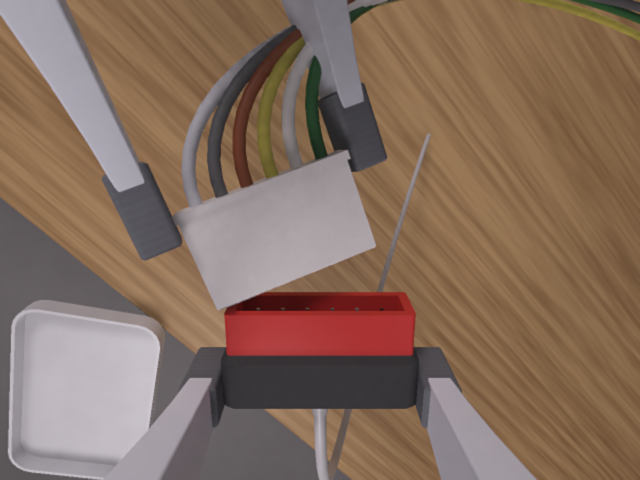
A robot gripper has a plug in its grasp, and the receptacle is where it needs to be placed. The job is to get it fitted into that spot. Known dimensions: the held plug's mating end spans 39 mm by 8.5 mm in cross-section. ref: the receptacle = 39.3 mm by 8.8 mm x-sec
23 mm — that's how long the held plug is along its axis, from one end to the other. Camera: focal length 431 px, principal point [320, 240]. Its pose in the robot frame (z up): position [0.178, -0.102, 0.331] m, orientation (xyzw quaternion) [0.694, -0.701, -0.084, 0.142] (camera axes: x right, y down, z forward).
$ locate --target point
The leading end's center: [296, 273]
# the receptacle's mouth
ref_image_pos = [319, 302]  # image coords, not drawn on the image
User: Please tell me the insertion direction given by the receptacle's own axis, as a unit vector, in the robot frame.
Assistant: [-1.00, 0.00, 0.04]
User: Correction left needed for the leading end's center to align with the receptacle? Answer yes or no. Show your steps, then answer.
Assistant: Leading end at [296, 273], receptacle at [319, 302]
Gap along the axis ≈ 7.4 mm
Pushed straight in, it lands at [296, 302]
Its miss has a component of 23.1 px left
Scale that way ≈ 4.13 px/mm
Offset = 23.1 / 4.13 = 5.6 mm
Answer: no
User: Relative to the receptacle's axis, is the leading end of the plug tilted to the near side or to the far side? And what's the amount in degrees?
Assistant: near side, 1°
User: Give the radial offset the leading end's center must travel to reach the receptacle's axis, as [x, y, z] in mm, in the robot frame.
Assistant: [0.0, -5.5, 0.9]
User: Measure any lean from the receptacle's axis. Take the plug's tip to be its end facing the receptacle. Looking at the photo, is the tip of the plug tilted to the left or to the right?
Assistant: To the right.
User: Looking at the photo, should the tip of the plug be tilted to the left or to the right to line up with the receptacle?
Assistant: To the left.
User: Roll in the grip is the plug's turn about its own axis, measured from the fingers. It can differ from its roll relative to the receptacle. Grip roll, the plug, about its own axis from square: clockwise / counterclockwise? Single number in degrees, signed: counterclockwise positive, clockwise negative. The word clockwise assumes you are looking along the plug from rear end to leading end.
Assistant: -10
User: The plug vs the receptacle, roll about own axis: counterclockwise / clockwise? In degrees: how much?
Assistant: counterclockwise, 11°
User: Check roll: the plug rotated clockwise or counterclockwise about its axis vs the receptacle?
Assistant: counterclockwise
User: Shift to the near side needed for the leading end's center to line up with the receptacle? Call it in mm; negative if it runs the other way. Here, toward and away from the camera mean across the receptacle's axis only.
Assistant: 0.6
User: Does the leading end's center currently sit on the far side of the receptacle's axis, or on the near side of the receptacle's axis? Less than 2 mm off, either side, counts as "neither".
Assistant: neither
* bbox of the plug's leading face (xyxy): [217, 239, 376, 311]
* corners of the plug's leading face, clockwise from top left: [219, 298], [366, 239], [376, 247], [217, 311]
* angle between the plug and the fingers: 0°
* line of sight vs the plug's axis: 72°
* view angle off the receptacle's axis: 65°
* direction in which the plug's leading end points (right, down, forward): [0.34, 0.91, 0.25]
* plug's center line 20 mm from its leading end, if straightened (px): [295, 190]
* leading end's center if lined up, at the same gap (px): [319, 274]
